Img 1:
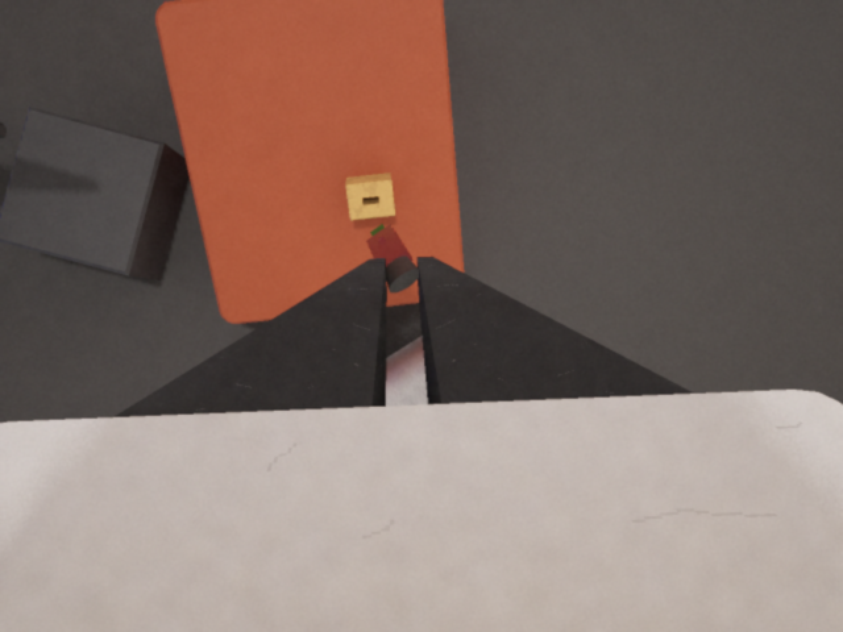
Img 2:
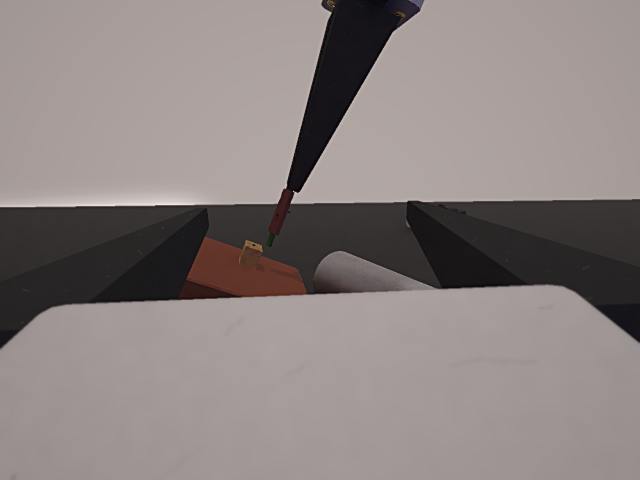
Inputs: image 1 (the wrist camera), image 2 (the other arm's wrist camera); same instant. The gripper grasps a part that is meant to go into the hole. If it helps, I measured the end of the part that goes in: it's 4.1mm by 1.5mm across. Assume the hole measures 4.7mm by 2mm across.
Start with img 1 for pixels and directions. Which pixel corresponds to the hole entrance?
[370, 200]
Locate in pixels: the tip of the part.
[377, 230]
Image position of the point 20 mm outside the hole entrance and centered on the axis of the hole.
[371, 217]
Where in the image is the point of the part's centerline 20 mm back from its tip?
[387, 248]
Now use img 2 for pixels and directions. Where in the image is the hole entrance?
[254, 245]
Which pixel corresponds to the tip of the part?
[268, 246]
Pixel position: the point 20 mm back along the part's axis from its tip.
[280, 213]
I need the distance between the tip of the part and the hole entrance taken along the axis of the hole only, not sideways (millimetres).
2
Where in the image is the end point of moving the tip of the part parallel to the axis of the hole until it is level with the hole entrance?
[266, 249]
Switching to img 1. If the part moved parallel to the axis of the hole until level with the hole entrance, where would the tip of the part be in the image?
[377, 228]
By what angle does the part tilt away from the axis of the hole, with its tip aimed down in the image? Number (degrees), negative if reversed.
1
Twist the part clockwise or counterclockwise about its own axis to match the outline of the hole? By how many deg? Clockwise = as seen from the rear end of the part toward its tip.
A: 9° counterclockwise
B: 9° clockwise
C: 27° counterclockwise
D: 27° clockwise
D
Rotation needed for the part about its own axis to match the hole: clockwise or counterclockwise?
Clockwise
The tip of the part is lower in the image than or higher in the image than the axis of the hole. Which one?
Lower
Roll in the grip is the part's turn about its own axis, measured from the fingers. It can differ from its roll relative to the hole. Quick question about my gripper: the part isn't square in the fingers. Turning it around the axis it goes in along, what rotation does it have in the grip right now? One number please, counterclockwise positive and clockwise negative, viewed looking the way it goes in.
31°
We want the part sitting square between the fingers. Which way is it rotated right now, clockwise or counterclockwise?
Right now it's rotated counterclockwise, by 31°.
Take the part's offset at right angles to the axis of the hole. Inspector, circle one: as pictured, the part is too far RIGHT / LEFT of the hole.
Right
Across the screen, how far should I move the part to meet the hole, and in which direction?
2 mm to the left
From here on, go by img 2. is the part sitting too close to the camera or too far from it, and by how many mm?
too far from the camera, 2 mm
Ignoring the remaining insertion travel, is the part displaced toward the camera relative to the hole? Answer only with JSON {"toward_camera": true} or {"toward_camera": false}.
{"toward_camera": false}
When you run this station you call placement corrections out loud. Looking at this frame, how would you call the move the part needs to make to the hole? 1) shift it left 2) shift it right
1
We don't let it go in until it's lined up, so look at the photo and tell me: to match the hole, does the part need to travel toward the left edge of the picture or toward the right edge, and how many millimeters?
Toward the left edge, 8 mm
